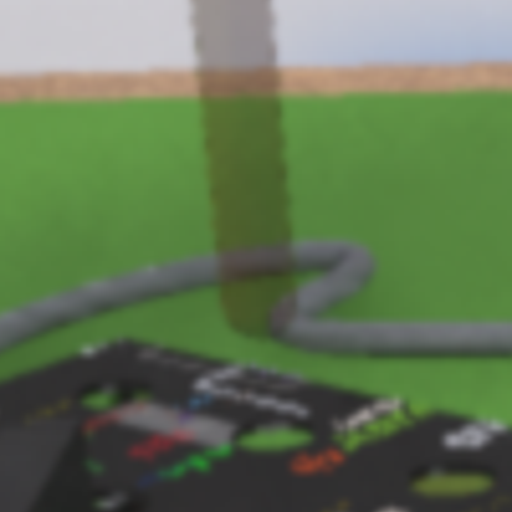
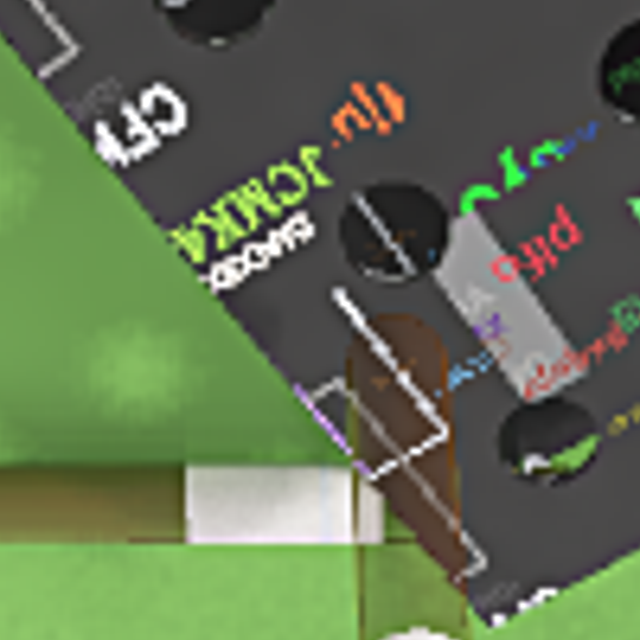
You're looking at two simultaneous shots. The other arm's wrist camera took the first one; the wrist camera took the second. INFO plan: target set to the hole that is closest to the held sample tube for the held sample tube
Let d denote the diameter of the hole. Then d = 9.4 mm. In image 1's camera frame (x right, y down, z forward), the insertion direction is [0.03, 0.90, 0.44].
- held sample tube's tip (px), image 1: (262, 337)
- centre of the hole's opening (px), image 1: (273, 432)
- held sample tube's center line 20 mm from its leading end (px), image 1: (245, 150)
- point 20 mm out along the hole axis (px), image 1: (258, 251)
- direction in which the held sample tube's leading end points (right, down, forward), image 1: [0.04, 0.90, 0.43]
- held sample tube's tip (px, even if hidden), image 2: (395, 336)
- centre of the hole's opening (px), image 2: (394, 233)
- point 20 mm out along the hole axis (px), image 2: (403, 378)
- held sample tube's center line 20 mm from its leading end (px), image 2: (404, 493)
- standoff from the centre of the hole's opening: 0.0098 m
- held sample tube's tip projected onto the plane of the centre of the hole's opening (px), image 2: (390, 268)
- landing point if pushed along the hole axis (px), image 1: (269, 423)

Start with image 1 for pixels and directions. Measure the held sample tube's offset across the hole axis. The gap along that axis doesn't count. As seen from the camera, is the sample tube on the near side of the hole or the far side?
far

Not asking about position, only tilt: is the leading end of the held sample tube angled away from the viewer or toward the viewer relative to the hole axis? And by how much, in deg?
1° toward

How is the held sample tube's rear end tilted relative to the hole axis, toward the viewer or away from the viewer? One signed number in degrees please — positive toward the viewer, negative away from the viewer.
-1
